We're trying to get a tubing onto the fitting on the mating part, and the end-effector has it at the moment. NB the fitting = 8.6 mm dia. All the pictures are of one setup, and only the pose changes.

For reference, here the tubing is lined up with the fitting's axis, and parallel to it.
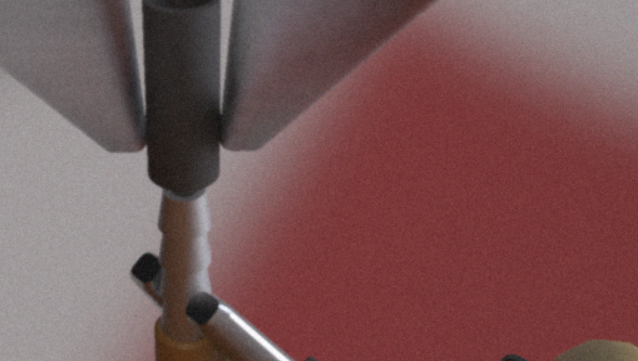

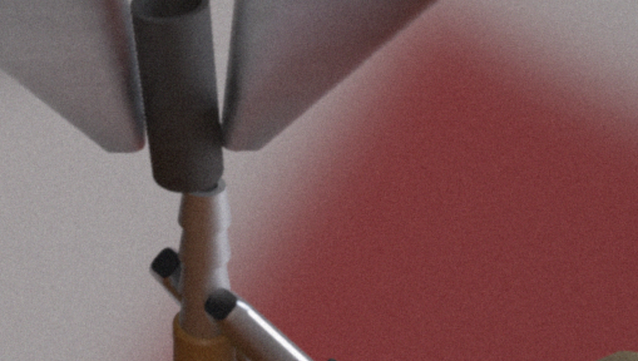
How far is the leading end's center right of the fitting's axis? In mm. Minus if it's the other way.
-2.5

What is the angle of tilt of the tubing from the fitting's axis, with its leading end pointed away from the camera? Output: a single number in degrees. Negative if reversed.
4
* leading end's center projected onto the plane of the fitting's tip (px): (188, 184)

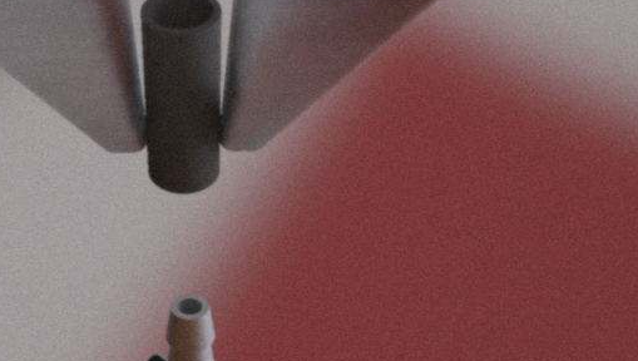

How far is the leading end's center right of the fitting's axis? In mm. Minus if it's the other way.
-0.7

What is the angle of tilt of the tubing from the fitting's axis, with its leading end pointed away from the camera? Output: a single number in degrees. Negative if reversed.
9
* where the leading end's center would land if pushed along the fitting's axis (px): (185, 317)

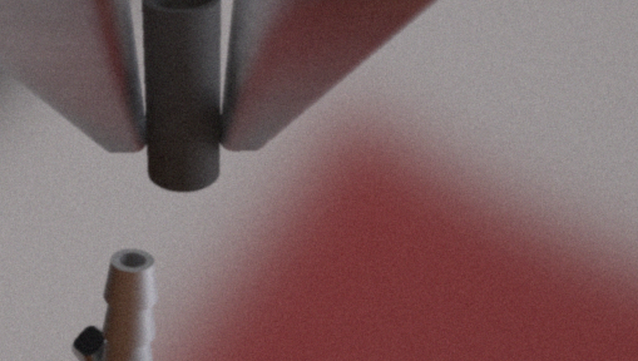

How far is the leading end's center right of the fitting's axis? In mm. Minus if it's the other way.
7.1

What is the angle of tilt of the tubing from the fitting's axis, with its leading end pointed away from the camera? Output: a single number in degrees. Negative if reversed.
6
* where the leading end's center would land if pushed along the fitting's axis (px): (178, 243)

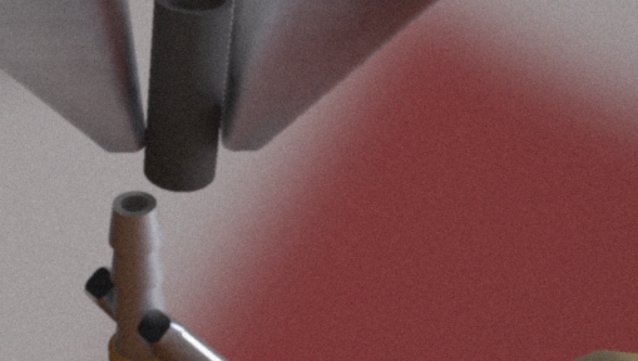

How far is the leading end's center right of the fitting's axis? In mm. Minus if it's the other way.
6.9

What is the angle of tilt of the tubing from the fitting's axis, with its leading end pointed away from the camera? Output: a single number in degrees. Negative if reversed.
1
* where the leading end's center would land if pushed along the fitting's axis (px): (179, 180)

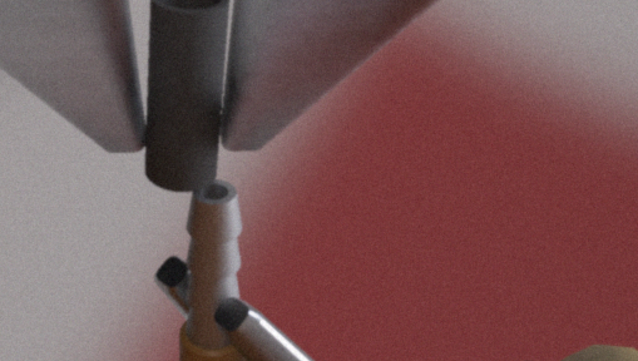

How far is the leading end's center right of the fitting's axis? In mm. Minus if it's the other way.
-5.2

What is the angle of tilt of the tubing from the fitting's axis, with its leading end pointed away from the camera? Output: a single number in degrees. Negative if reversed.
0
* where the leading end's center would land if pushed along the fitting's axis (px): (180, 175)
